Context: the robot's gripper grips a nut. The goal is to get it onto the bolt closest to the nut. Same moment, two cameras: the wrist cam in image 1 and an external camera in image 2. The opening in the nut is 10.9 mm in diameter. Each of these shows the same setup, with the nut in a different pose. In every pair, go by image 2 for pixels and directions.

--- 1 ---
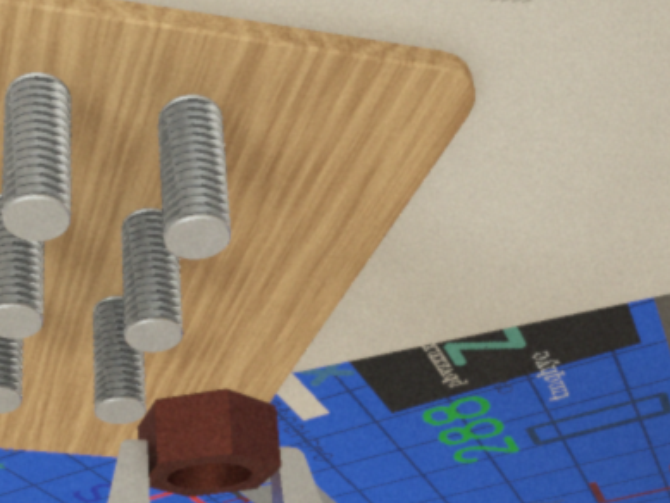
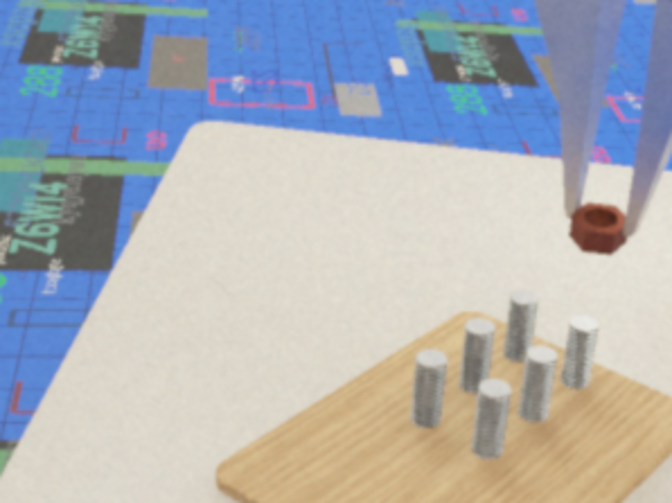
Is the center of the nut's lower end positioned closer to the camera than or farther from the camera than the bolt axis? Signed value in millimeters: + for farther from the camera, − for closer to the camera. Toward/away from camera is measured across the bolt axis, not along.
1.7

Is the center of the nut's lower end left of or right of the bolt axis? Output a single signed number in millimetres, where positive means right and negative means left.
-0.2
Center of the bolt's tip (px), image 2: (584, 322)
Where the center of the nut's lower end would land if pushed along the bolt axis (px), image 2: (584, 320)
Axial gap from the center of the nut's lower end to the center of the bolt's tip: 29.3 mm

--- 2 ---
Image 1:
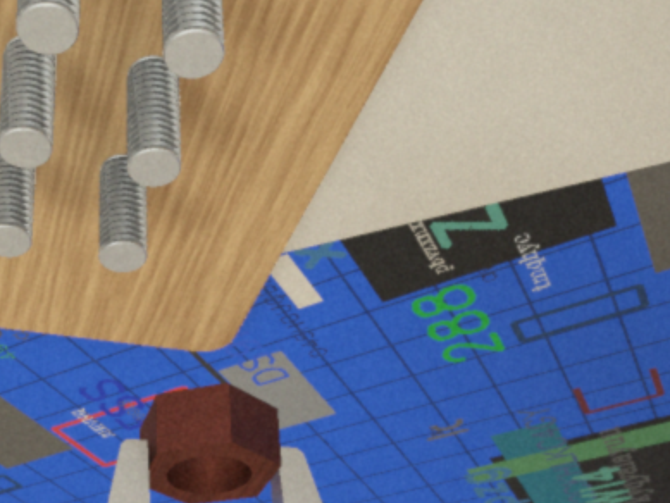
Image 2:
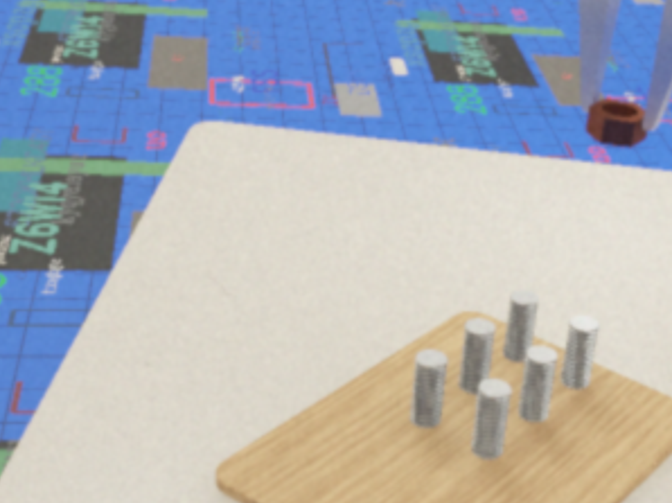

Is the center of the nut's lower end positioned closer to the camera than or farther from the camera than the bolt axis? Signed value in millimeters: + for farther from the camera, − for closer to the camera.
0.0

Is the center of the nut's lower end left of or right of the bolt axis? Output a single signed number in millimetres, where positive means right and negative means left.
0.0
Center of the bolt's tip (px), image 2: (584, 322)
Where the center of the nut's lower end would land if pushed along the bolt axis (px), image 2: (584, 322)
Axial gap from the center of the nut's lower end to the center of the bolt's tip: 65.2 mm

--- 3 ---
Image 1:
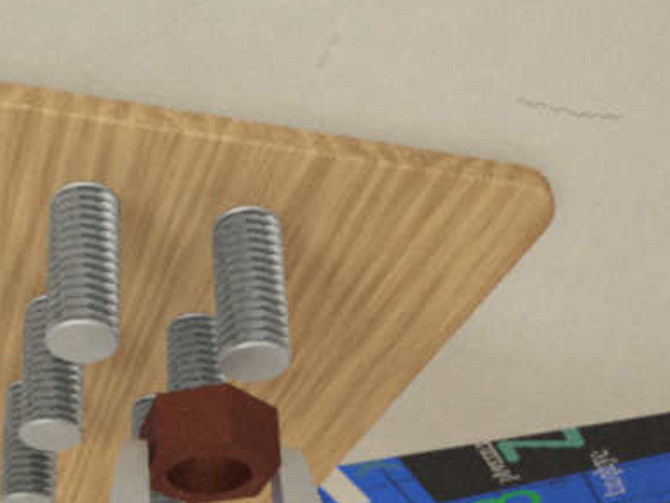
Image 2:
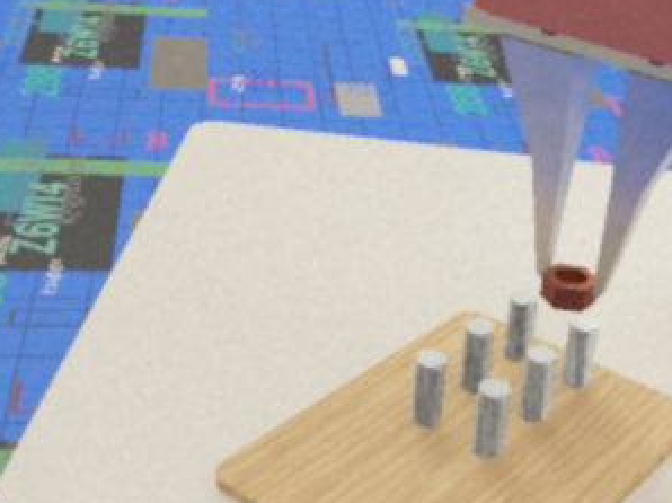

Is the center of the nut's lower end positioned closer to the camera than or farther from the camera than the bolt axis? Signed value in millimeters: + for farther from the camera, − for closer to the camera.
0.4

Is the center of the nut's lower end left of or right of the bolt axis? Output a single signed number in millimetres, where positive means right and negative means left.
-6.5
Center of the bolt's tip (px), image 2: (584, 322)
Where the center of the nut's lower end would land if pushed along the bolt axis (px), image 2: (564, 318)
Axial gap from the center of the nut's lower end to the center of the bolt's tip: 7.3 mm
